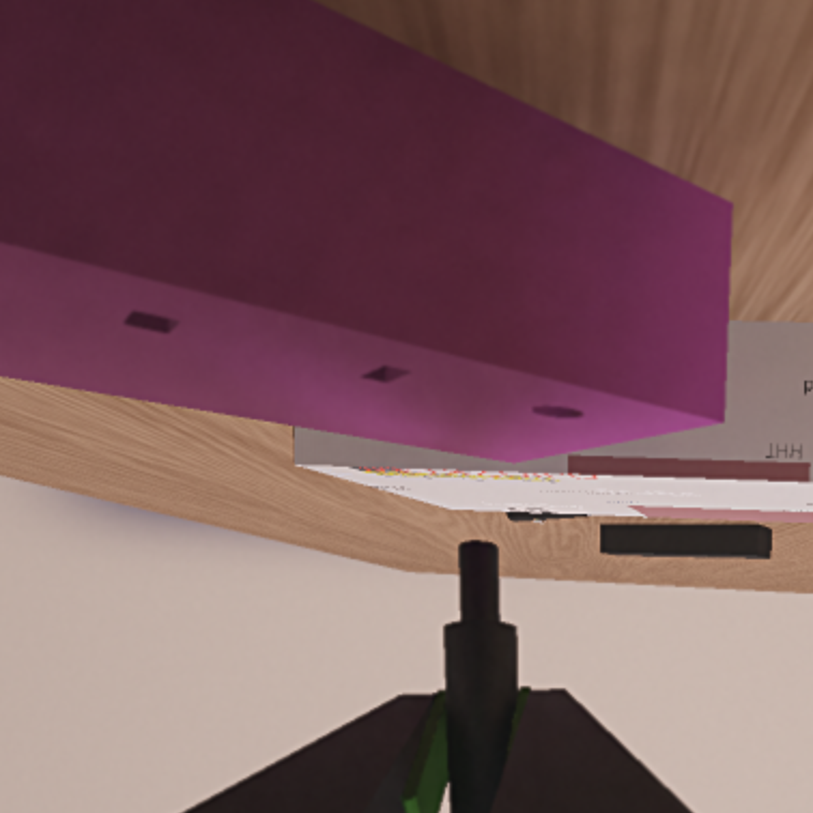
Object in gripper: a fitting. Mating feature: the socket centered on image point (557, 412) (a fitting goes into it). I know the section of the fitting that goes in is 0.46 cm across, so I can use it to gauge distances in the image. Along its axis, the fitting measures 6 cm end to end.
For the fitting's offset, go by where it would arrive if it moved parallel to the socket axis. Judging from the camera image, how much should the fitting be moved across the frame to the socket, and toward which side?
8.1 mm toward the right
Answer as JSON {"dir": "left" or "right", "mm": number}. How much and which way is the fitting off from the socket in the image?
{"dir": "left", "mm": 8.1}
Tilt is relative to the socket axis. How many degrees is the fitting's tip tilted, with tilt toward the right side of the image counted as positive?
-2°
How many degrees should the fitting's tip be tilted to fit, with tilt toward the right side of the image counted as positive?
2°
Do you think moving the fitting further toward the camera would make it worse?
No
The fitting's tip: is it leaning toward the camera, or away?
away
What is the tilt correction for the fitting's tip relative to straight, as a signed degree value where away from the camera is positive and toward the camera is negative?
-14°
